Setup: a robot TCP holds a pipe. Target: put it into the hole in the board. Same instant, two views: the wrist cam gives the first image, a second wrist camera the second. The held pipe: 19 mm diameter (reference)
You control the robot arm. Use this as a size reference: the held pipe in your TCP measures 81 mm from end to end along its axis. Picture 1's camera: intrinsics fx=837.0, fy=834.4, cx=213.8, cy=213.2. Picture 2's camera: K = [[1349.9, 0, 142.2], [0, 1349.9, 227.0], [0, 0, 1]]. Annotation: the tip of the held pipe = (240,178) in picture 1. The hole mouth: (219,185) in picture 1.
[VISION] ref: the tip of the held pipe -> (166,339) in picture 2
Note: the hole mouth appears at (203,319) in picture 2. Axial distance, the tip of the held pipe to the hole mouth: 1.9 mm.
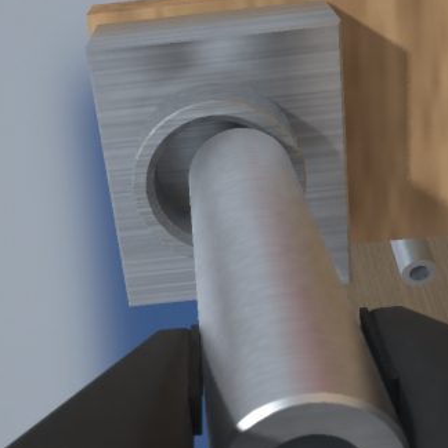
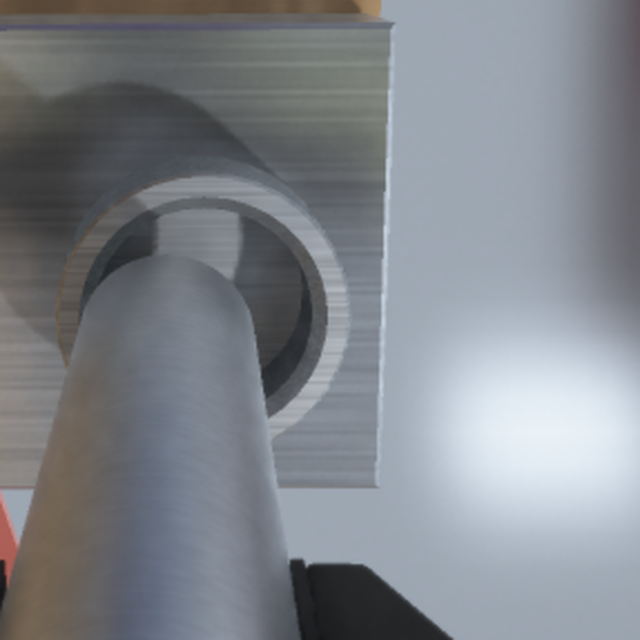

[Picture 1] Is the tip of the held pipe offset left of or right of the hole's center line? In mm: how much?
right, 4 mm

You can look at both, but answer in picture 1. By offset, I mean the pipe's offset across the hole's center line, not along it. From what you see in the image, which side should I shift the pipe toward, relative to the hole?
The left

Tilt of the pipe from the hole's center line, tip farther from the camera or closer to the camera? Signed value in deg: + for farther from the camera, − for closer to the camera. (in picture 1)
1.1

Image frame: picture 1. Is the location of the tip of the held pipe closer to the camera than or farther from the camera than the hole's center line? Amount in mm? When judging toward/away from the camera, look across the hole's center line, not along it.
closer, 2 mm

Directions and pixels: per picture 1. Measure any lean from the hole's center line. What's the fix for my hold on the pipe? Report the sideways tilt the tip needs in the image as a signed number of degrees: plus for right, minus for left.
1.9°

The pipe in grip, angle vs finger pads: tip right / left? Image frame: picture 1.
left
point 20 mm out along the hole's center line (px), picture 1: (222,231)
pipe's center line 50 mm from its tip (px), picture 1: (273,316)
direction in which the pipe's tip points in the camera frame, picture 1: [-0.05, -0.39, 0.92]
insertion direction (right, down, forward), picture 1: [-0.02, -0.41, 0.91]
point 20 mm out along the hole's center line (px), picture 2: (212,376)
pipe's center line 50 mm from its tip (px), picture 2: (153,552)
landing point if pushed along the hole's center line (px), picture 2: (166,334)
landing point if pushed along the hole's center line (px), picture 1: (240,174)
